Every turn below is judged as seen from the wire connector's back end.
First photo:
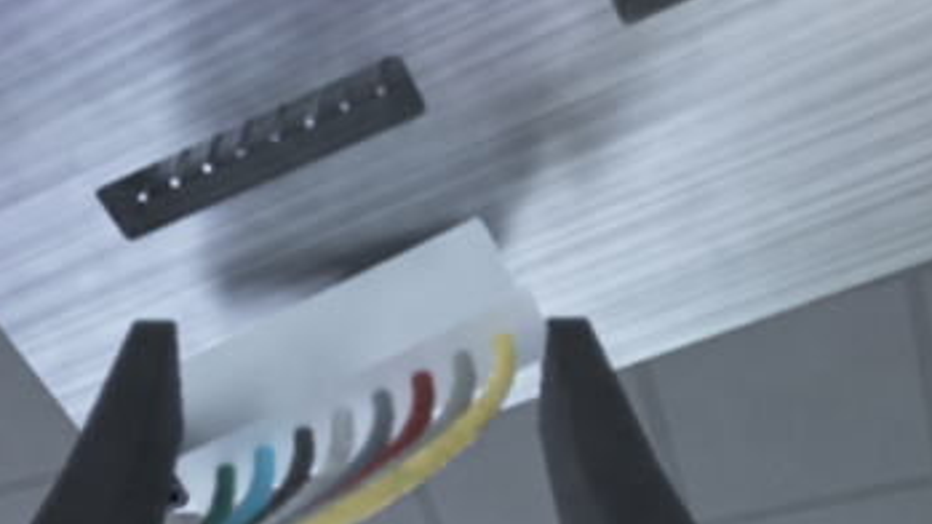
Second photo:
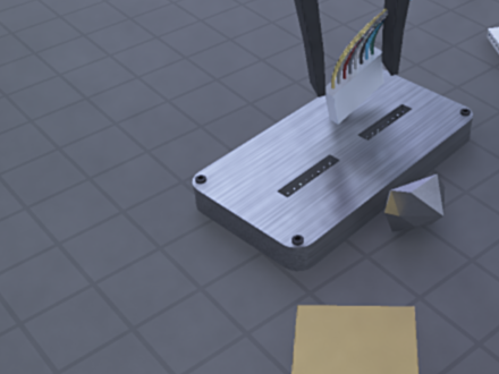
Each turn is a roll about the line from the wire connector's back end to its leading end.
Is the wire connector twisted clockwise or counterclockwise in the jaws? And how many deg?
Counterclockwise, 25 degrees
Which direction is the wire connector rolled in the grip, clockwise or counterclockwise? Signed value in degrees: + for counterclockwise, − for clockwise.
25
